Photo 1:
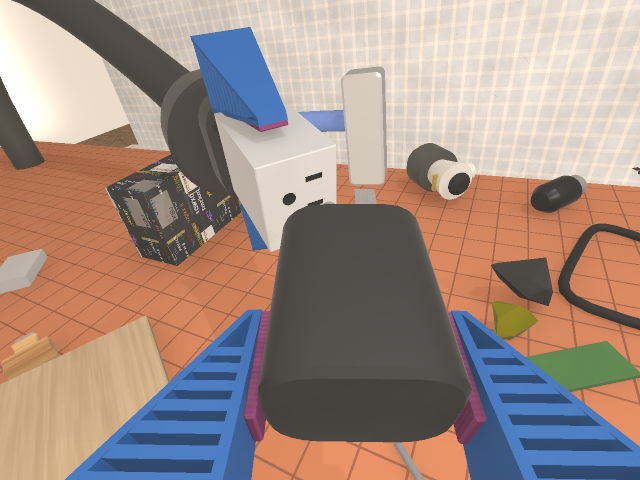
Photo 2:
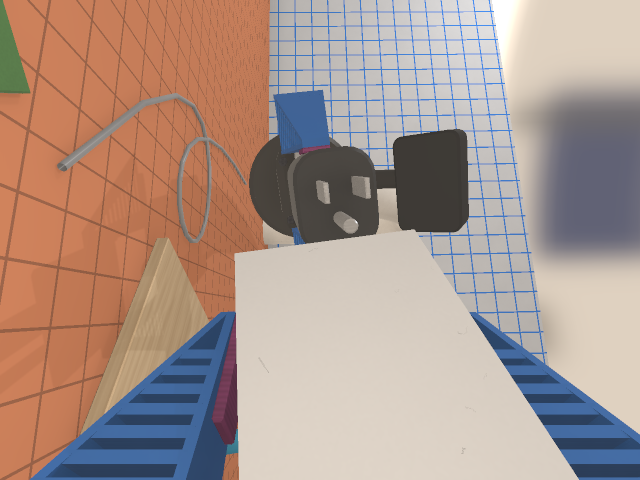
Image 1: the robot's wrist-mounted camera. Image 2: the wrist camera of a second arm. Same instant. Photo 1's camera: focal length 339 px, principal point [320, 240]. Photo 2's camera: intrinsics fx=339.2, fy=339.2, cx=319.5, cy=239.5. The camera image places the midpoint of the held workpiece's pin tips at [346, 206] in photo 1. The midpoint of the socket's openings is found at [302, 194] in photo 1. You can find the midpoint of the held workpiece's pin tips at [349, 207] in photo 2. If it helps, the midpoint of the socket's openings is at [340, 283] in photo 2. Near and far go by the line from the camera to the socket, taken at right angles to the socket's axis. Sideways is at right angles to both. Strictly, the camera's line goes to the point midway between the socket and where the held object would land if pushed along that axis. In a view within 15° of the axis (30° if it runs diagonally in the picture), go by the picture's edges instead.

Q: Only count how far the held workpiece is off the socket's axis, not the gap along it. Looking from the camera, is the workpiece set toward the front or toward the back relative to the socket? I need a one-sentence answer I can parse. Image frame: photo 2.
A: It is set toward the front.
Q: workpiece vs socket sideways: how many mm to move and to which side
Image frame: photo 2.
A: 10.1 mm, left
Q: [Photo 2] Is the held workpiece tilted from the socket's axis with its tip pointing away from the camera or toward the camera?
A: Toward
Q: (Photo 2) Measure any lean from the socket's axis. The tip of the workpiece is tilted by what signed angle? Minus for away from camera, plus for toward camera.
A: +28°
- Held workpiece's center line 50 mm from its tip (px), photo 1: [356, 339]
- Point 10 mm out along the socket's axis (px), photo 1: [314, 208]
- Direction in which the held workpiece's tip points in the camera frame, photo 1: [0.02, -0.66, 0.75]
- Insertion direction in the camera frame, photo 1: [-0.46, -0.60, 0.66]
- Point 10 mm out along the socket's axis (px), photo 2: [331, 256]
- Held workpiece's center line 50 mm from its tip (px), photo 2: [324, 194]
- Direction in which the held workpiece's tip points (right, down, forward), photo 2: [0.13, 0.21, -0.97]
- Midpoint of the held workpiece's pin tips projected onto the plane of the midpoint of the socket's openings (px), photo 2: [375, 264]
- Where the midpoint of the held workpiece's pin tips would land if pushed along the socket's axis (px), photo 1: [313, 171]
